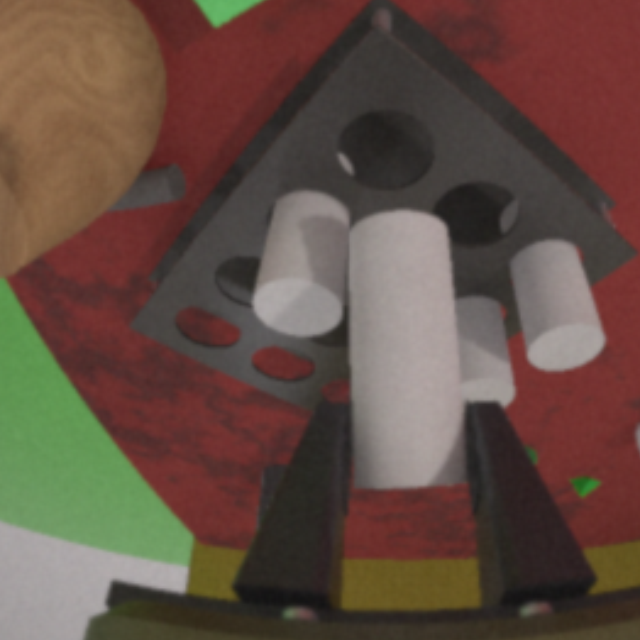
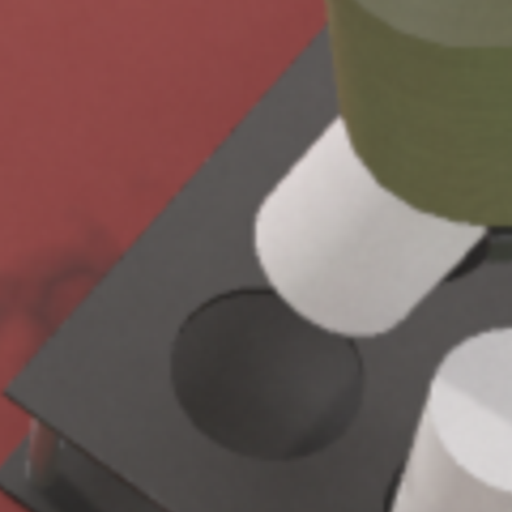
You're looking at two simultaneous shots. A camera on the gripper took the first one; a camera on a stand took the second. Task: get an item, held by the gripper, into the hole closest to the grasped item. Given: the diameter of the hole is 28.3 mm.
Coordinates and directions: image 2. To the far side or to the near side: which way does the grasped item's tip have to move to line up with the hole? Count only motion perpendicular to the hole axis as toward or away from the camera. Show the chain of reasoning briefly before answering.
Image 2: tip at (332, 261), hole at (267, 372)
Image 1: tip at (398, 232), hole at (386, 152)
Let g be the gap along the axis, d the offset away from image 2's camera, and s the offset to the right in image 2
s ≈ 5.0 mm
In image 2 it looks 17.4 mm out along the axis: 0.48 g + 0.87 d - 0.01 s = 17.4
In image 1 it looks 3.3 mm across the axis (right is positive): 0.95 d - 0.3 s = 3.3
Solving: g = 27.2 mm, d = 5.1 mm
Final answer: Near side
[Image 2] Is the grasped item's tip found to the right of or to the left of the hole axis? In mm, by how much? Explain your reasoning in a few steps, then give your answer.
Tip at (332, 261), hole at (267, 372)
Gap along the axis ≈ 26.9 mm
Pushed straight in, it lands at (308, 352)
Its miss has a component of 34.6 px right
Scale that way ≈ 6.98 px/mm
Offset = 34.6 / 6.98 = 5.0 mm
Final answer: Right, 5.0 mm
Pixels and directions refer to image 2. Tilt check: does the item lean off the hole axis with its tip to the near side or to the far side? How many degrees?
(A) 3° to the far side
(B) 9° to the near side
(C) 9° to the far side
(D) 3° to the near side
B
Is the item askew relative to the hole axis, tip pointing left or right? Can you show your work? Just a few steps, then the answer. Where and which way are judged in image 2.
Tip at (332, 261)
10 mm back along its center line: (365, 225)
If it were straight, that would be at (341, 225)
The difference has a component of 23.1 px right
At about 7.32 px/mm, that's 23.1 / 7.32 = 3.2 mm
Its rear end leans asin(3.2 / 10) = 19° that way, so its tip points left
Final answer: Left
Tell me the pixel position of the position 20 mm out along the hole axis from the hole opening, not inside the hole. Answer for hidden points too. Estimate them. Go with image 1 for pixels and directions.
(385, 195)
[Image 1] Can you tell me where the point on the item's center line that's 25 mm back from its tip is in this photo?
(403, 325)
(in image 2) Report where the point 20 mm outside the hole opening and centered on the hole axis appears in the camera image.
(283, 305)
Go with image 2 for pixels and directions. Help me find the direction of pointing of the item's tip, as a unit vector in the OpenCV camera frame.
[-0.35, 0.60, 0.72]
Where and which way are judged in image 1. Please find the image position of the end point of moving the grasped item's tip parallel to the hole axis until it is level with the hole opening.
(397, 170)
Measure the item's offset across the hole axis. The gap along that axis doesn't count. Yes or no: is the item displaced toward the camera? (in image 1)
No
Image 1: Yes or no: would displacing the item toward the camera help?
Yes
